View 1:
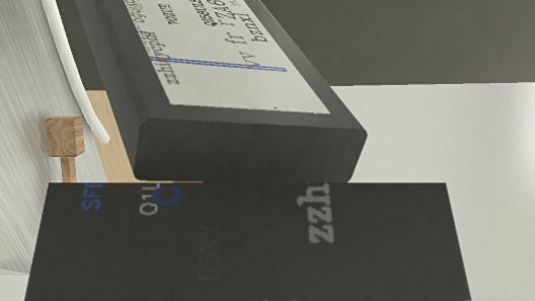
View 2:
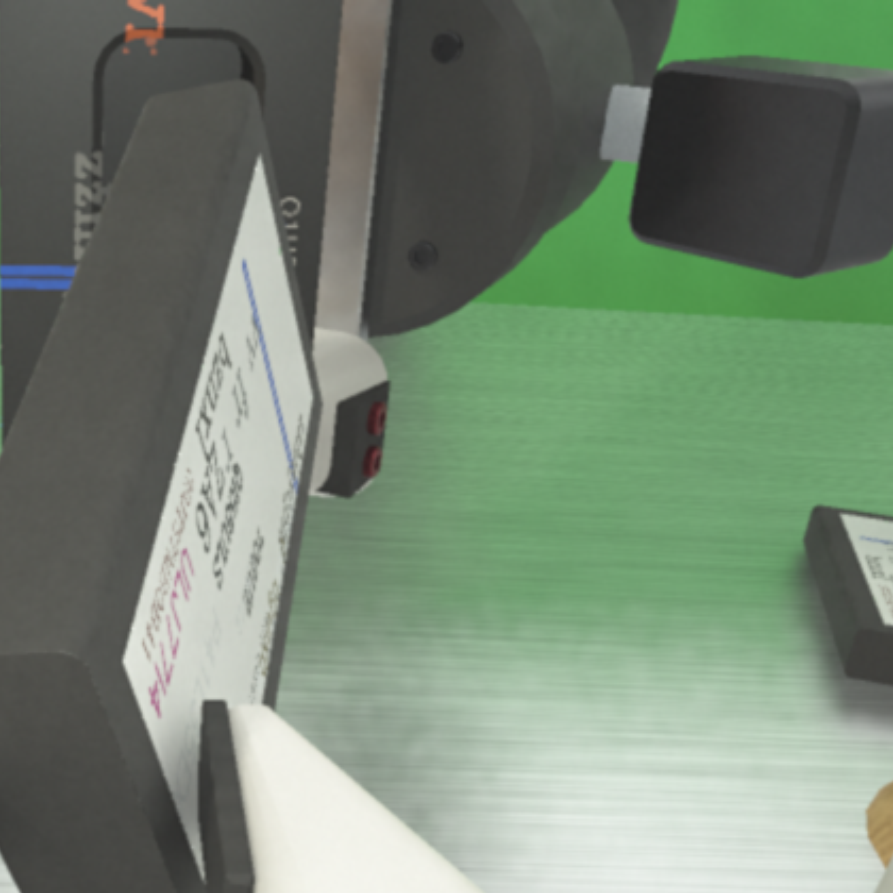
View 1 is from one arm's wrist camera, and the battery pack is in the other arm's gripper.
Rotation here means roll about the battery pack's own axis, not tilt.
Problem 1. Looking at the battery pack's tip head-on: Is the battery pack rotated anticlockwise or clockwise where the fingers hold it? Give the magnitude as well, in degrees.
17.0 degrees clockwise
